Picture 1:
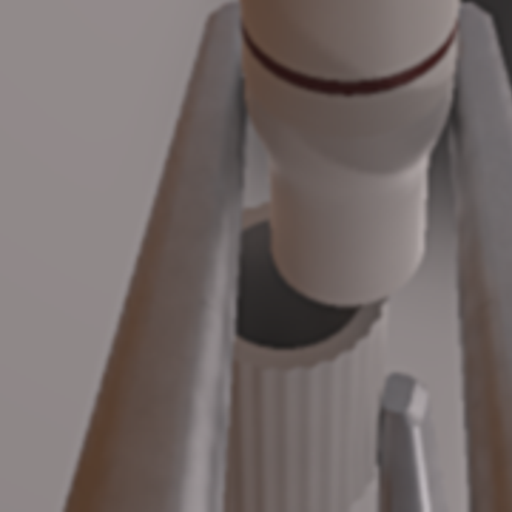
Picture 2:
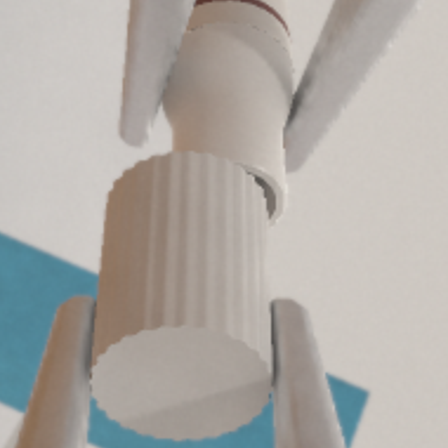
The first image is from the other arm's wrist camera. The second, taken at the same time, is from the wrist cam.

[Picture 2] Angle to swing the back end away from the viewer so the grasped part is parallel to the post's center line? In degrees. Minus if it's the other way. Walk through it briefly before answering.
If it were straight, the grasped part would be seen about 46° from end-on
It's seen about 46° from end-on
Its back end leans 46 - 46 = 0°
Answer: 0

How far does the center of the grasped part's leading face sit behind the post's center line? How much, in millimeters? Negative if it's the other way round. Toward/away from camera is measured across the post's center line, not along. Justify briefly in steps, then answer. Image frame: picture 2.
Picture 2: leading end at (186, 209), post at (228, 203)
Picture 1: leading end at (287, 280), post at (347, 242)
Let g be the gap along the axis, d the offset away from picture 2's camera, and s the offset to the right in picture 2
s ≈ -5.1 mm
In picture 2 it looks 0.6 mm out along the axis: 0.72 g + 0.69 d + 0.01 s = 0.6
In picture 1 it looks 3.4 mm out along the axis: 0.63 g - 0.76 d + 0.19 s = 3.4
Solving: g = 3.6 mm, d = -2.8 mm
Answer: -2.8
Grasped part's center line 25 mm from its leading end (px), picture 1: (287, 442)
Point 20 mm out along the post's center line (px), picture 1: (346, 375)
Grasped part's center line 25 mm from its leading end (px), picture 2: (181, 384)
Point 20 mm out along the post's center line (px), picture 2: (231, 335)
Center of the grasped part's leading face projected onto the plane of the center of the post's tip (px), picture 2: (186, 187)
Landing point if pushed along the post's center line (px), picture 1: (286, 255)
